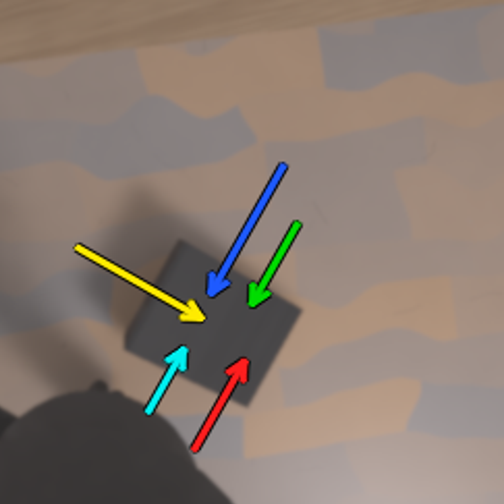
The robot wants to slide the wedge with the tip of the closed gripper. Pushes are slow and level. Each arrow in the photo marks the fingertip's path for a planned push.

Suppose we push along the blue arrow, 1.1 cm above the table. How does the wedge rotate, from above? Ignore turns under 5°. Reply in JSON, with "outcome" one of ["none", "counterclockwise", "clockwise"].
{"outcome": "none"}
